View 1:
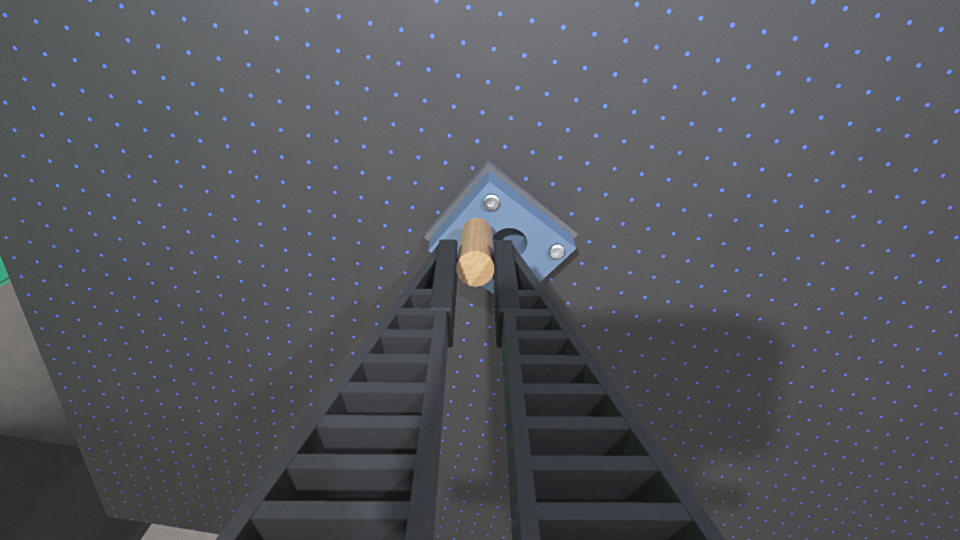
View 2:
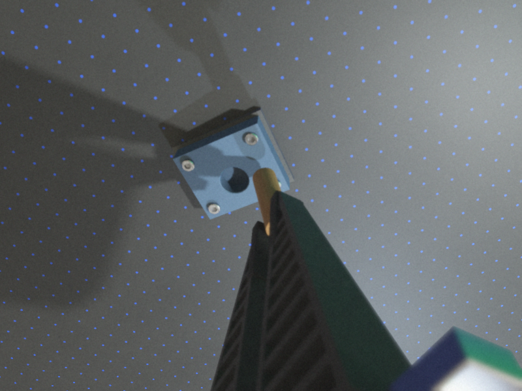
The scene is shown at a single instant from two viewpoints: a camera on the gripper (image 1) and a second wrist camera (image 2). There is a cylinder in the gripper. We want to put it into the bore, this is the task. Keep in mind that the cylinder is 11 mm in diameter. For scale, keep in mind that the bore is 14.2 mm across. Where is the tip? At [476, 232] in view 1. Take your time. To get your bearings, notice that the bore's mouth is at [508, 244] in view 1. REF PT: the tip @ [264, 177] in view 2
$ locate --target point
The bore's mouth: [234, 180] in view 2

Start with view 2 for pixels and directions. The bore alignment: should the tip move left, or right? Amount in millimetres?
Left, 13.8 mm
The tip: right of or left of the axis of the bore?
Right
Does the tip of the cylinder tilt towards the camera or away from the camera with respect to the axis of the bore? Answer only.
Towards
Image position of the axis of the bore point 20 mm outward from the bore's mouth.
[230, 201]
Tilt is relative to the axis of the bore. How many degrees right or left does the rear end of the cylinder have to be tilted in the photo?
12° left.
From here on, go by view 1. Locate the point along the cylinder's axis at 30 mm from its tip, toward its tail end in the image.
[475, 261]
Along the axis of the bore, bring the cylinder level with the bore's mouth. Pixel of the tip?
[476, 221]
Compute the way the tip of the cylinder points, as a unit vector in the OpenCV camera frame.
[0.01, -0.36, 0.93]
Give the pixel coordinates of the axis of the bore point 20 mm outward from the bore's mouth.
[511, 273]
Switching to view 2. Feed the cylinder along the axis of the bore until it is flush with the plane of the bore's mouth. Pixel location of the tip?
[264, 168]
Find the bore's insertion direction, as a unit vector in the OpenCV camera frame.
[0.03, -0.51, 0.86]
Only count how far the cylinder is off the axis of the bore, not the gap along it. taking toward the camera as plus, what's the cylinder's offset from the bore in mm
+8.5 mm
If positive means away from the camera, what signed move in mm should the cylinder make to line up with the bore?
+8.5 mm
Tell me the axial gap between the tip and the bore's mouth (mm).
8.9 mm
